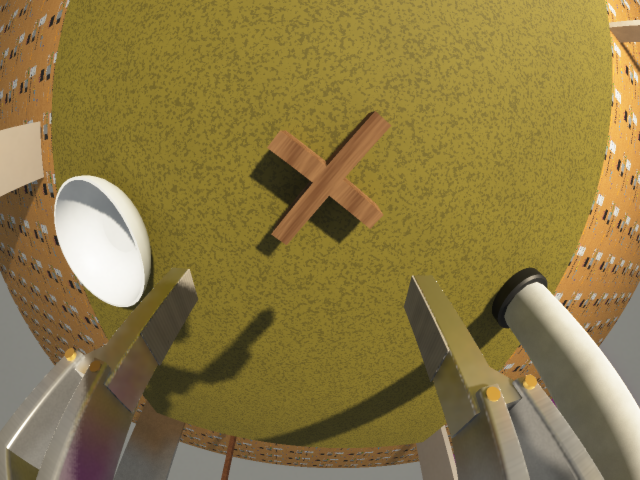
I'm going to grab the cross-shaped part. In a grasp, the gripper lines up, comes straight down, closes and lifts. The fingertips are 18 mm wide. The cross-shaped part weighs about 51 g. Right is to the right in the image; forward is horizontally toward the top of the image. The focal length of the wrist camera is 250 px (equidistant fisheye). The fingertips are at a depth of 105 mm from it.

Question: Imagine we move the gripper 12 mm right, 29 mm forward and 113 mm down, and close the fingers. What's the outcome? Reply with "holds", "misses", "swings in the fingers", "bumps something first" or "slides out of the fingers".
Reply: holds

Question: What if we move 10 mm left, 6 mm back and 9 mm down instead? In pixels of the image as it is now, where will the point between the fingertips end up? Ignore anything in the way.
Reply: [277, 289]

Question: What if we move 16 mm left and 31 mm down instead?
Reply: [272, 255]

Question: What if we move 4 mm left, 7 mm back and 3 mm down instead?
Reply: [288, 299]
